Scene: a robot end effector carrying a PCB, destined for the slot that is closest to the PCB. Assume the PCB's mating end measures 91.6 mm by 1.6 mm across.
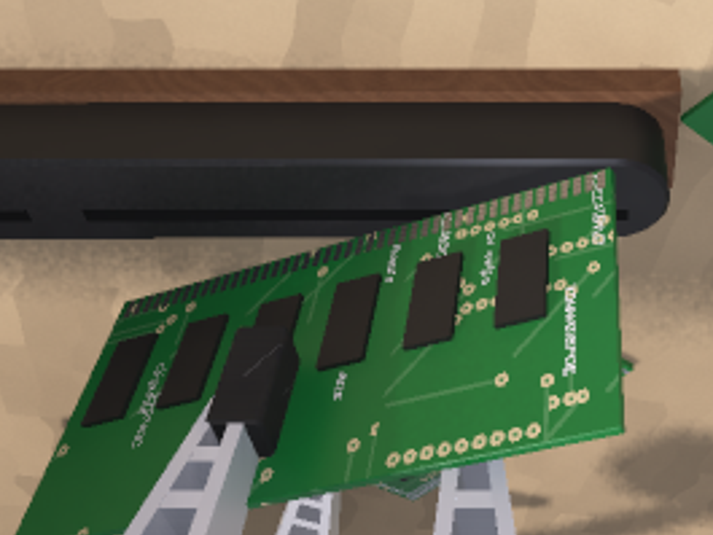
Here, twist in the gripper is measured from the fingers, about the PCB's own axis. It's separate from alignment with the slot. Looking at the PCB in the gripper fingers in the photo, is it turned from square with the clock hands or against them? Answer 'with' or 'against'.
against
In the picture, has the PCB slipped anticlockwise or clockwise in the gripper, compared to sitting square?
anticlockwise
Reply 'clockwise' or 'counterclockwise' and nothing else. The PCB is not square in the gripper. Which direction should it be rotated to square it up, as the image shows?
clockwise
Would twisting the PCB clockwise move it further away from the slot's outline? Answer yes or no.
No
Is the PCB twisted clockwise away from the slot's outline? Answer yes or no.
No
